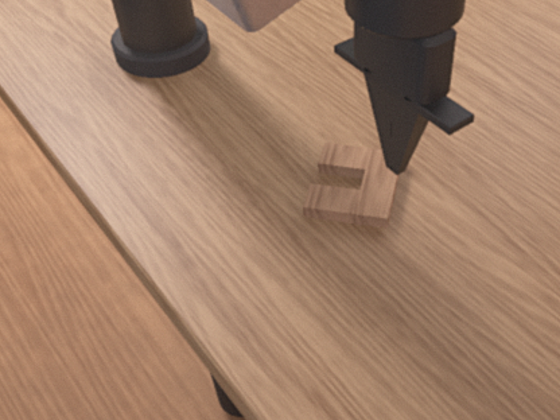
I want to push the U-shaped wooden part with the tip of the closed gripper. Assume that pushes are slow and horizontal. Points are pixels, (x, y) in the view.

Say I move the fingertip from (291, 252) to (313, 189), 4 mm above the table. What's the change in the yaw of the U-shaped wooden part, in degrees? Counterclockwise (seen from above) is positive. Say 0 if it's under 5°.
-24
